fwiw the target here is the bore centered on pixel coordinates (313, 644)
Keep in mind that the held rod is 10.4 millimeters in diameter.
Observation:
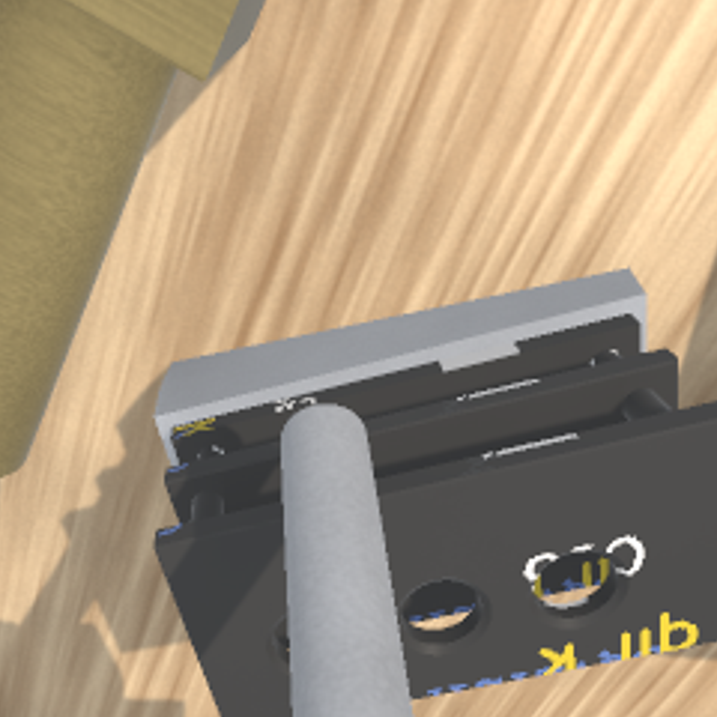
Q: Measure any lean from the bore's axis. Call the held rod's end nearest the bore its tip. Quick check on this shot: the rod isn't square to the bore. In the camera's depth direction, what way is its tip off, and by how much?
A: Toward the camera, 9°
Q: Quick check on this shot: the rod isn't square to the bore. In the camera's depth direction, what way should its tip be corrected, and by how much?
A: Away from the camera, 9°
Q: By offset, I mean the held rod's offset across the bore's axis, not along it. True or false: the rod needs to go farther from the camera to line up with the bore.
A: True
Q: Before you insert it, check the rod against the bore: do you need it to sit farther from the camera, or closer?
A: Farther
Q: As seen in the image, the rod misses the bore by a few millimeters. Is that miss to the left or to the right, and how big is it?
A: To the right, 4.4 mm
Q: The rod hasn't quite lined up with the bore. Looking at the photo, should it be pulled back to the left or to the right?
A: It should be pulled back to the left.
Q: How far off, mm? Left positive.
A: -4.4 mm
